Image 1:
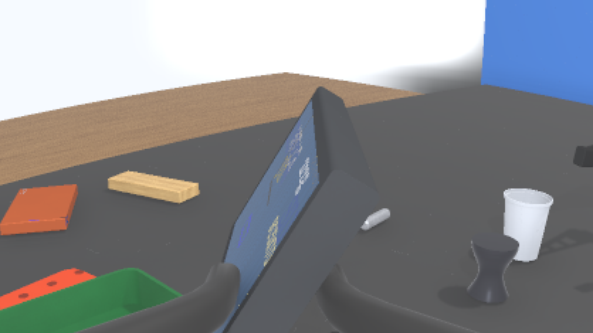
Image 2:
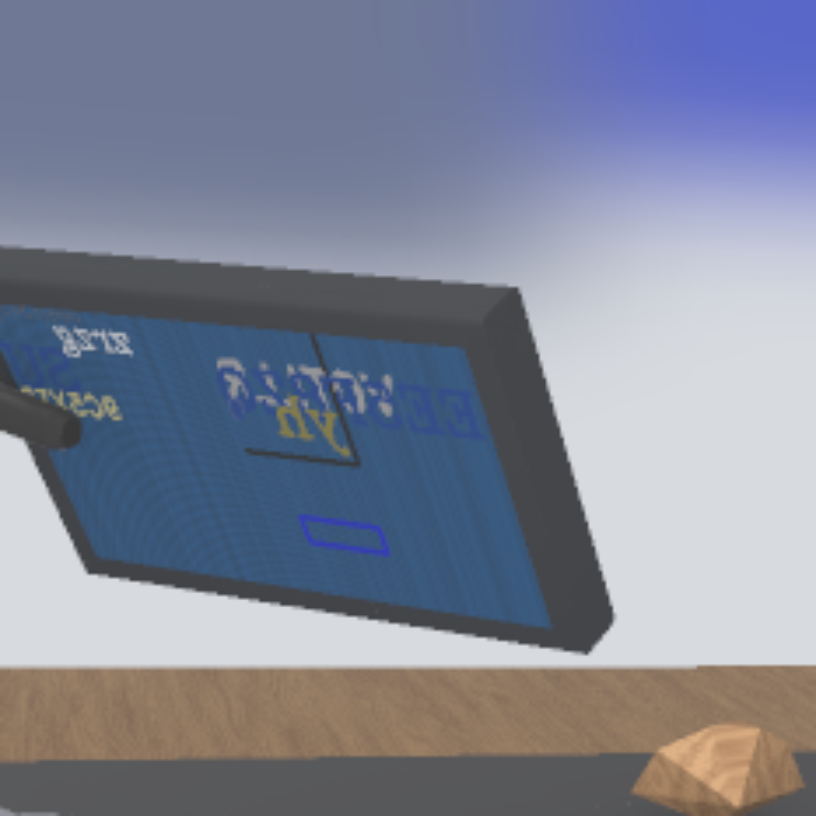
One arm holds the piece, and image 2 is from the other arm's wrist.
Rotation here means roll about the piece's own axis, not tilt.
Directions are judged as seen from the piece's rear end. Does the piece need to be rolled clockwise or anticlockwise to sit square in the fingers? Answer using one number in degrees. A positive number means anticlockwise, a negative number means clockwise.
+31
